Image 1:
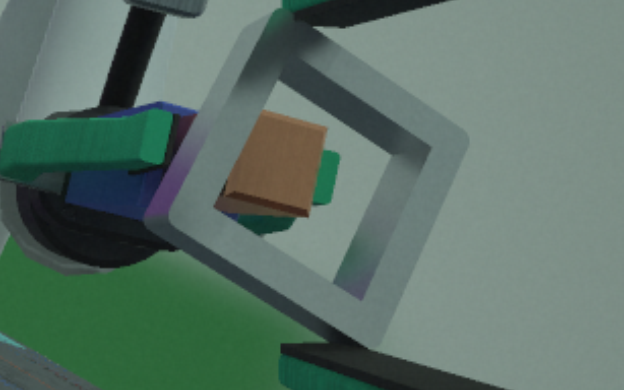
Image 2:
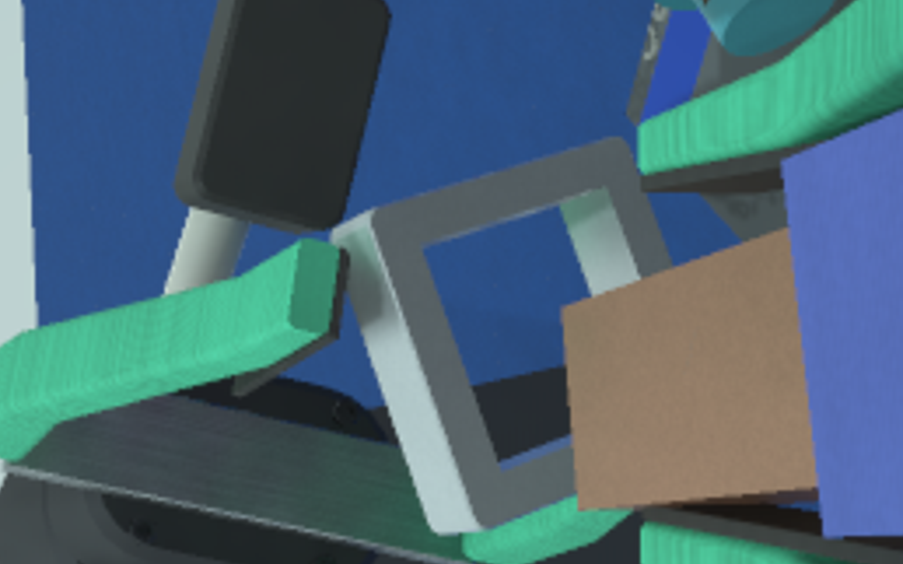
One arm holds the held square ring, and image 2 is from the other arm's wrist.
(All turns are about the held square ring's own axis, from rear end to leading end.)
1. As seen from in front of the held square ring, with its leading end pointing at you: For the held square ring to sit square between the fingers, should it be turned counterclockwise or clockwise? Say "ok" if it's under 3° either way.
clockwise
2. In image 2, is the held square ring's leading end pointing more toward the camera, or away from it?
toward
